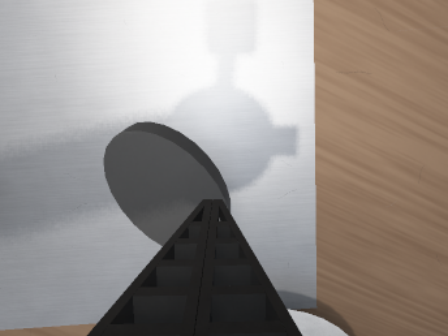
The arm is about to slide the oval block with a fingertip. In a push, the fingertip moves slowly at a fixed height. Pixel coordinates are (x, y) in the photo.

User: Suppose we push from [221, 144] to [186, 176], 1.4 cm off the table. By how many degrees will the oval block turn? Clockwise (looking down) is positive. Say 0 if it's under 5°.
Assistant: 0
